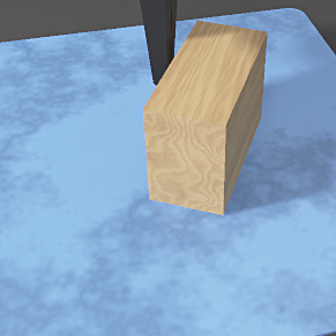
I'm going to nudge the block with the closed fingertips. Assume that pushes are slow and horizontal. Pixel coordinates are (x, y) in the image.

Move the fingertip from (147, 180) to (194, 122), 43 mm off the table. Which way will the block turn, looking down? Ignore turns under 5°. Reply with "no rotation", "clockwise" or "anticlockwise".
no rotation
